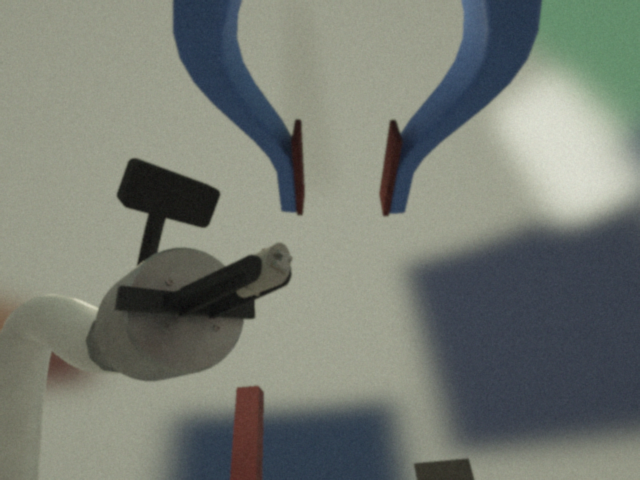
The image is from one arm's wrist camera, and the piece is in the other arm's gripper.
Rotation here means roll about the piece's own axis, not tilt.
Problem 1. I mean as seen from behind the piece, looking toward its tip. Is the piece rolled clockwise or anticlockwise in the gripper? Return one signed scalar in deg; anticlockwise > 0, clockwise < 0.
19.0
